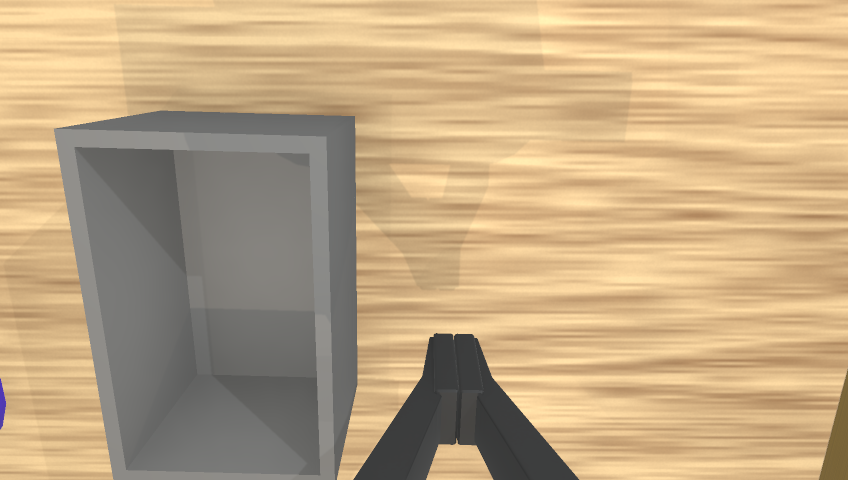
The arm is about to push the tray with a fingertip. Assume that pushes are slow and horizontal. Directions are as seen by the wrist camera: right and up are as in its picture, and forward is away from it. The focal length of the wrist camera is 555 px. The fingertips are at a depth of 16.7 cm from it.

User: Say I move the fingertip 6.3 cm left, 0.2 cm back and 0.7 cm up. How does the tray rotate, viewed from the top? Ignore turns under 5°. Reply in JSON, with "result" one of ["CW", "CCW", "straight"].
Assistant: {"result": "CW"}

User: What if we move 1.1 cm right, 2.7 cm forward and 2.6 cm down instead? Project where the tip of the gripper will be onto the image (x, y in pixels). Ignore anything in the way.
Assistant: [480, 414]

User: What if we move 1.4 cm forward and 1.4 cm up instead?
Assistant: [450, 306]
